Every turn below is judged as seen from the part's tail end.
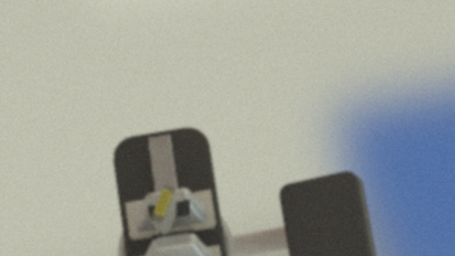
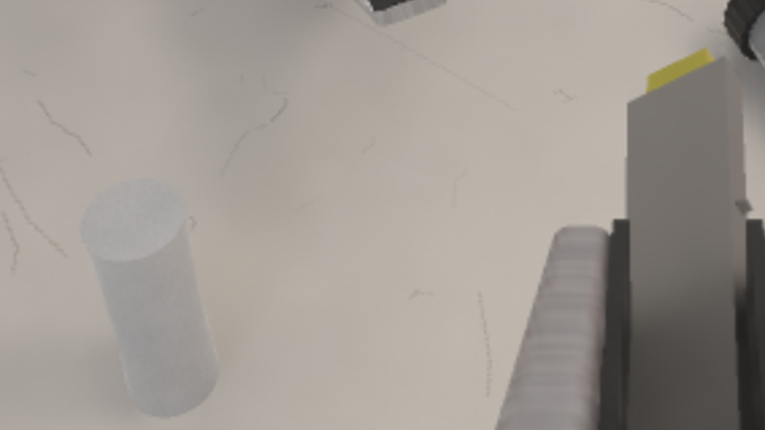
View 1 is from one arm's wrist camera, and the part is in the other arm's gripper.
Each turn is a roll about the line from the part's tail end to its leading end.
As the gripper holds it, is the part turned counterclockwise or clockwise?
Counterclockwise

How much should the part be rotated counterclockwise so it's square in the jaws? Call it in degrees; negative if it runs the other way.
-28.7
